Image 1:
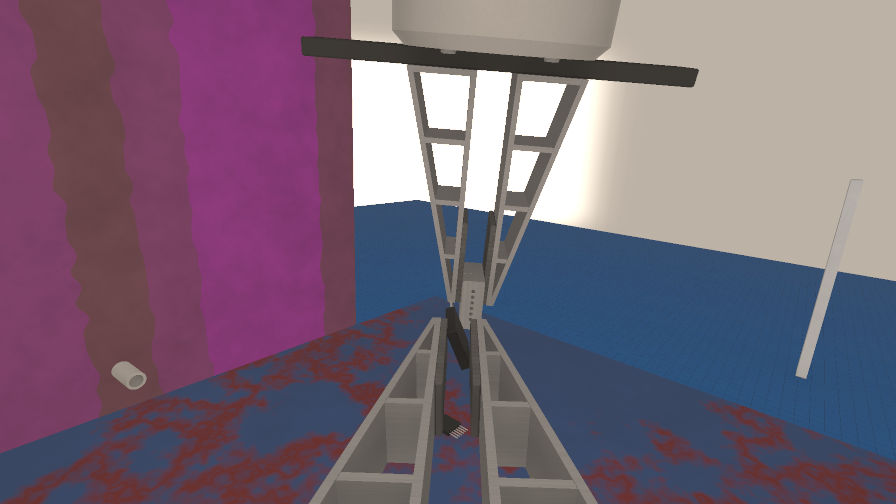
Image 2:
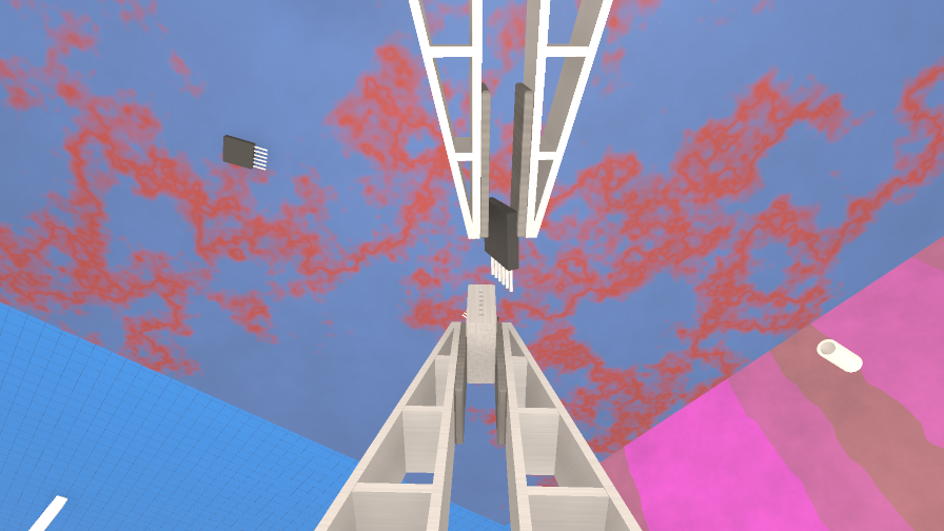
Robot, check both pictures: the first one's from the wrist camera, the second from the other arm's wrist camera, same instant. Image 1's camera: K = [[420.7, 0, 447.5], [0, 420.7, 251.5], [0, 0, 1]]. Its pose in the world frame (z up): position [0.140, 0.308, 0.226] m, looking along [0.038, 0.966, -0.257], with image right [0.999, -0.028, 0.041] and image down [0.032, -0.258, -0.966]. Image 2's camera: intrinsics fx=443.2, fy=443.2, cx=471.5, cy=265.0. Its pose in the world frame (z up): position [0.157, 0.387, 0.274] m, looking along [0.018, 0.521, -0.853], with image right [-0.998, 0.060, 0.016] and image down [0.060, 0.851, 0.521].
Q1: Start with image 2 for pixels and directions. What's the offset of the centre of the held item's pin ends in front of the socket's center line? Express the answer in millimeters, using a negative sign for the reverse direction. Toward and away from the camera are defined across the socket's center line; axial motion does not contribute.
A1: -1.6
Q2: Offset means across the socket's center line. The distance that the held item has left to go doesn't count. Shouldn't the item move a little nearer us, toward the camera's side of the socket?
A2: Yes
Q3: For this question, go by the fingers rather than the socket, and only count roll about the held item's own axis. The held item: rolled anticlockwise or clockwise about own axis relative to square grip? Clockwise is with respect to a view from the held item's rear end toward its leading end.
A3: anticlockwise
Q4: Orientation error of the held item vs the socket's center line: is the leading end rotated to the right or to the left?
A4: right
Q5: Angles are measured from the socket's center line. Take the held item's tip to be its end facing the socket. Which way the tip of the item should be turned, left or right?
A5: It should be turned to the left.
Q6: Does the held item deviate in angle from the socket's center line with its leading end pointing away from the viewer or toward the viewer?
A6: toward
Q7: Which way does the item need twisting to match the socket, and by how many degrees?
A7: Clockwise, 24°
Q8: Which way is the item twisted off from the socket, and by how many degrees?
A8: Counterclockwise, 24°
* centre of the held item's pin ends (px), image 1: (456, 314)
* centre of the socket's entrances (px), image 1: (471, 305)
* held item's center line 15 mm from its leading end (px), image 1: (457, 334)
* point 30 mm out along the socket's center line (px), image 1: (473, 342)
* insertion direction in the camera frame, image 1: [0.03, -0.30, 0.95]
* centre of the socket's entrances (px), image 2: (481, 302)
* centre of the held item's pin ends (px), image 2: (501, 282)
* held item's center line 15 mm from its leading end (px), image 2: (500, 237)
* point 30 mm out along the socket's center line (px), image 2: (482, 214)
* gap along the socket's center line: 6.6 mm
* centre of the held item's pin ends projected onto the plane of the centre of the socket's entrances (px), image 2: (501, 300)
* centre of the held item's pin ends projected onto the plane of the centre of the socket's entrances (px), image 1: (456, 307)
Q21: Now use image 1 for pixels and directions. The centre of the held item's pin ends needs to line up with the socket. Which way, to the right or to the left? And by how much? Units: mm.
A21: 6.3 mm right
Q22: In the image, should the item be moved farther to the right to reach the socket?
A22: Yes
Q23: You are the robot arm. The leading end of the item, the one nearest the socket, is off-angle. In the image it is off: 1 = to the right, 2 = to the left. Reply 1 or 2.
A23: 2
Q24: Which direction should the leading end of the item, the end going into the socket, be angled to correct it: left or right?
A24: right
